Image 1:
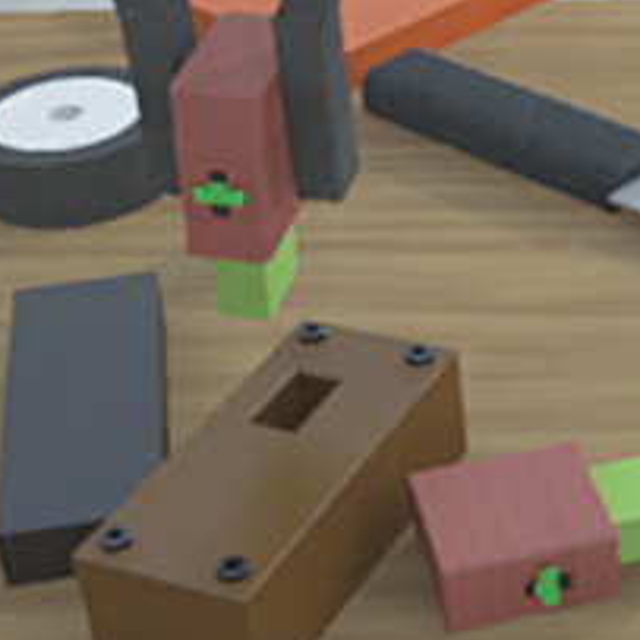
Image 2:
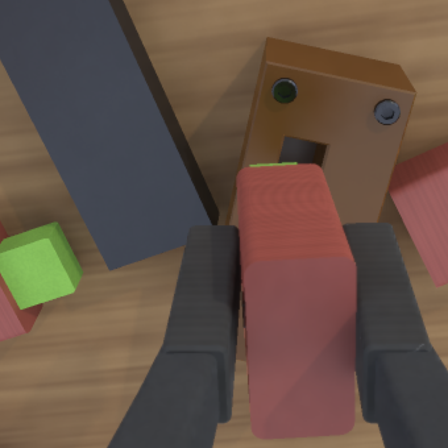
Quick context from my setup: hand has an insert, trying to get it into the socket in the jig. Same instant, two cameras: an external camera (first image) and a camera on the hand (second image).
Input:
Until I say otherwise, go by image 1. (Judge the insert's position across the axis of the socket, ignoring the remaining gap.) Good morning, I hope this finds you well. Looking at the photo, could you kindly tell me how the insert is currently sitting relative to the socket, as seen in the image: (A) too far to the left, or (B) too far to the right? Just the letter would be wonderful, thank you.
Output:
A
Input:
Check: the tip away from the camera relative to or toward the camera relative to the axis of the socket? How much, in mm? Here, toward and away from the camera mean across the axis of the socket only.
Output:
Away, 5.5 mm
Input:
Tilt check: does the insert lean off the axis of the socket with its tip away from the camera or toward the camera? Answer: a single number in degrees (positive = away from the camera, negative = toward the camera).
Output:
2
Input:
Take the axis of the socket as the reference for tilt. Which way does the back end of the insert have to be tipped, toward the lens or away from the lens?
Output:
Away from the lens
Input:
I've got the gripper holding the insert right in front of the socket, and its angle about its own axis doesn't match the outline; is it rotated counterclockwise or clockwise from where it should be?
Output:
It's rotated 14° counterclockwise from where it should be.
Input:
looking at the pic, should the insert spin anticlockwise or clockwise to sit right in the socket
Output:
clockwise
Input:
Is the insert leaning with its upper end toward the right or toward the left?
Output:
Its upper end is leaning toward the right.
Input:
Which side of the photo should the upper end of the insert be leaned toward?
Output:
The left.
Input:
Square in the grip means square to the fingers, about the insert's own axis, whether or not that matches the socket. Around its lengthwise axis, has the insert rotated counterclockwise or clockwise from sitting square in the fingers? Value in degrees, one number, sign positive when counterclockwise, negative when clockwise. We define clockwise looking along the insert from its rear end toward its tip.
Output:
0
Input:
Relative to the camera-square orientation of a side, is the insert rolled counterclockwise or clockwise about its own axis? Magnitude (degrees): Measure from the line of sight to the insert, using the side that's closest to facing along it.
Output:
Clockwise, 19°
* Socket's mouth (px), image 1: [294, 399]
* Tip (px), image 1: [258, 294]
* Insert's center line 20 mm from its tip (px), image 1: [251, 200]
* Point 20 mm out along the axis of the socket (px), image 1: [280, 308]
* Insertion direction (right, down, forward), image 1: [0.05, 0.82, 0.57]
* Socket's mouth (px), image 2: [297, 177]
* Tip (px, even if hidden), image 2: [274, 200]
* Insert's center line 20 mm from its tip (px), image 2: [283, 250]
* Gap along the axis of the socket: 20.3 mm
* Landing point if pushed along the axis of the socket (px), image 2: [273, 162]
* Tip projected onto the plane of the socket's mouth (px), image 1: [273, 386]
